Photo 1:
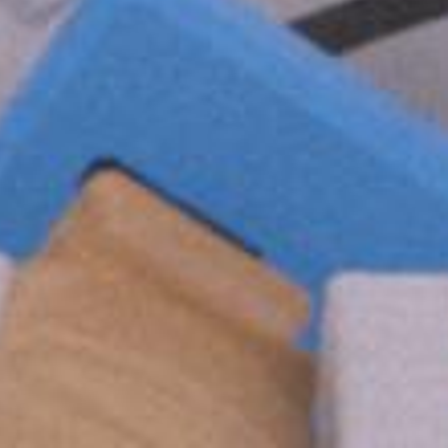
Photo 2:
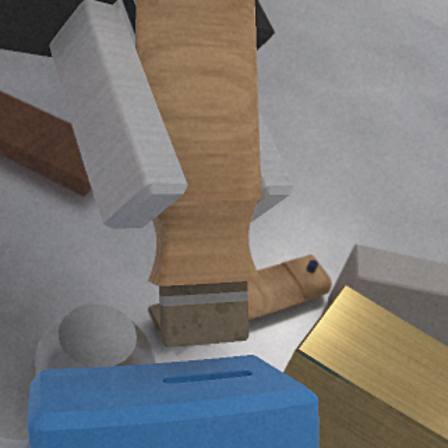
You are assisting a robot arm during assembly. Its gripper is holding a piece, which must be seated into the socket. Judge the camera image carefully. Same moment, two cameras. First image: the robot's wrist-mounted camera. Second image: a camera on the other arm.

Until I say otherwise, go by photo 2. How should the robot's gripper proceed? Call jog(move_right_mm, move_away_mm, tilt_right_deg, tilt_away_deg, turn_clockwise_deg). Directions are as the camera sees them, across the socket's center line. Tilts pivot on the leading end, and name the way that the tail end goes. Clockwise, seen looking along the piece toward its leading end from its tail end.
jog(0.0, 0.1, 0, 0, 0)
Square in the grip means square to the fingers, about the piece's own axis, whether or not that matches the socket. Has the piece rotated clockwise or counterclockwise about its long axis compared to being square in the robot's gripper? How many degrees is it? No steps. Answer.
31° clockwise
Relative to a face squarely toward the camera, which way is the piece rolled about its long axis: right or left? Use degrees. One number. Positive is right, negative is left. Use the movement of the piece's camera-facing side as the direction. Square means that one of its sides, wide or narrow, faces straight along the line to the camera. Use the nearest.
14
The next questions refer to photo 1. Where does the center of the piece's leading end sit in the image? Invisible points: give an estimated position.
(170, 249)
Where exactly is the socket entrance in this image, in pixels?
(170, 226)
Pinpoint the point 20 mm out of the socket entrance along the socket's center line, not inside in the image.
(165, 331)
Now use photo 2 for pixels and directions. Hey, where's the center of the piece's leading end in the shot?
(205, 342)
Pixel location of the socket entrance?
(207, 376)
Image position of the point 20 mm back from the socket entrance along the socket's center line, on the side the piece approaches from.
(202, 238)
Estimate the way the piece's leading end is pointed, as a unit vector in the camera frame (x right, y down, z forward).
[0.03, 1.00, -0.07]
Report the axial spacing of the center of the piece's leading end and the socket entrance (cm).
0.51
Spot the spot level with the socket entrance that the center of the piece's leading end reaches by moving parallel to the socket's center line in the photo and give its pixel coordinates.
(207, 376)
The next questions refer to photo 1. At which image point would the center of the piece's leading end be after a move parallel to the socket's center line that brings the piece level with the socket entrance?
(171, 225)
